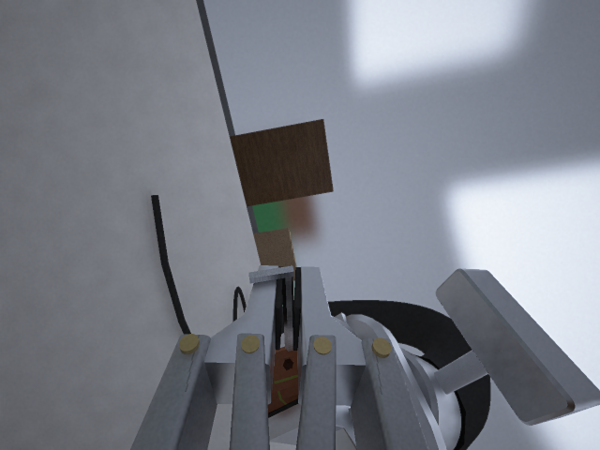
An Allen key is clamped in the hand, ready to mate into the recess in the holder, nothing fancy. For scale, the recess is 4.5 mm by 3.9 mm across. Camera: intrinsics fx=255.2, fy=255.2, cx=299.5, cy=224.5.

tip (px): [289, 347]
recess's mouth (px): [287, 363]
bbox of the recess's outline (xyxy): [282, 358, 293, 369]
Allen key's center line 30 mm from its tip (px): [287, 286]
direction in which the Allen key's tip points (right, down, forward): [0.01, 0.91, 0.42]
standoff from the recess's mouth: 5.5 mm
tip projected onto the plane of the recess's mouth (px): [292, 352]
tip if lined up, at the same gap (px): [284, 359]
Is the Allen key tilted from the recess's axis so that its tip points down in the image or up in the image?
down
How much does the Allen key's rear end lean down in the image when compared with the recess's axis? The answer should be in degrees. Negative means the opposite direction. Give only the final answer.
-19
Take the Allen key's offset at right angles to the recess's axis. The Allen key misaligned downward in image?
No
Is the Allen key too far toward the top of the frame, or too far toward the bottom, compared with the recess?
Too far toward the top
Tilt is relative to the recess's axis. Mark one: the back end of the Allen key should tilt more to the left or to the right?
left
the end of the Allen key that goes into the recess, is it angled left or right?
left
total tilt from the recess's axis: 22°
